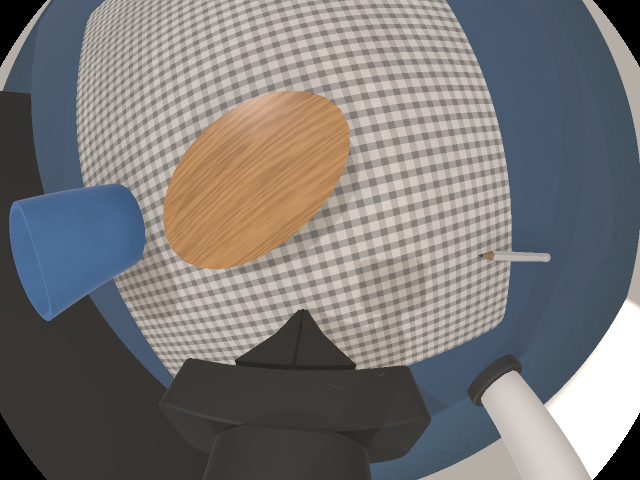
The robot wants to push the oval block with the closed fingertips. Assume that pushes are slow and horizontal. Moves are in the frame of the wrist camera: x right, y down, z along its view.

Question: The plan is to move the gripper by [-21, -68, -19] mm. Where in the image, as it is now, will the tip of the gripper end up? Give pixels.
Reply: [267, 217]

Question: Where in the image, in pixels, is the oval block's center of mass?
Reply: [250, 182]

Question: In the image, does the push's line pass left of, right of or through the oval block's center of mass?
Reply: Through it

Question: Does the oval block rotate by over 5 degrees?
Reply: No.

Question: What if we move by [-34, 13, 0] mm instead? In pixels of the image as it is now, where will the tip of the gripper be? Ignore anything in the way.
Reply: [259, 327]

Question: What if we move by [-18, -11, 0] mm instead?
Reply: [278, 298]
